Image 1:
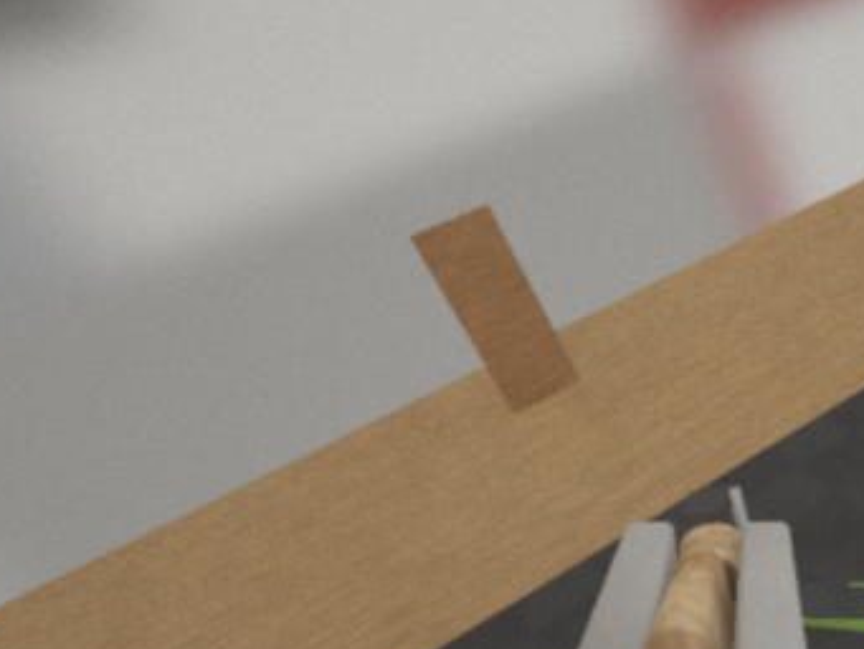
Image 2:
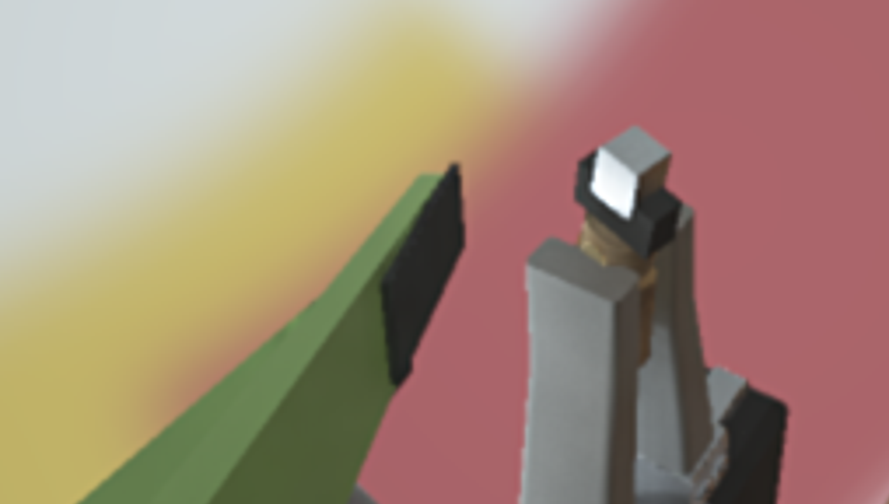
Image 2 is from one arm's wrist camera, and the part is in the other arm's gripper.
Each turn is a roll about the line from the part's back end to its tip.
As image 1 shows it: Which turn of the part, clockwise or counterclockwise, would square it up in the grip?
Clockwise

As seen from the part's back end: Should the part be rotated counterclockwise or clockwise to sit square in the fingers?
Clockwise
